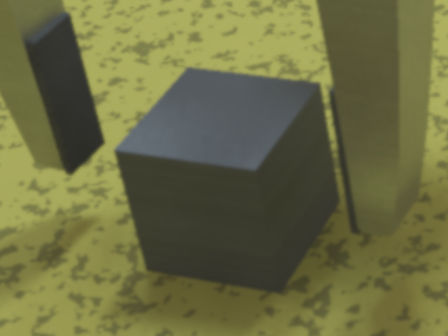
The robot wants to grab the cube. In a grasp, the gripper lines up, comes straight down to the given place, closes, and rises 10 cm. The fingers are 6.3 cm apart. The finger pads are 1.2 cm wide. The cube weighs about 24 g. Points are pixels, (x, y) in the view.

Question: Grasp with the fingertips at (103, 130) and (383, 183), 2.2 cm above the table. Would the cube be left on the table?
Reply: No
